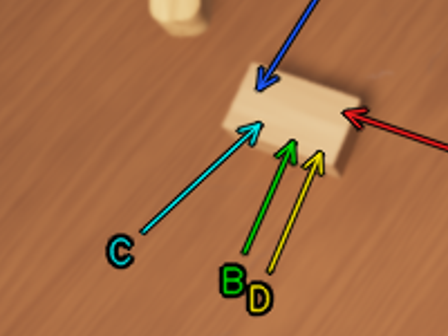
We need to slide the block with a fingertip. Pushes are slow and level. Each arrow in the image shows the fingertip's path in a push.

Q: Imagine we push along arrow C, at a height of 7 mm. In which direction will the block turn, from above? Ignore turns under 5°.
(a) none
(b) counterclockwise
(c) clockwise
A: c
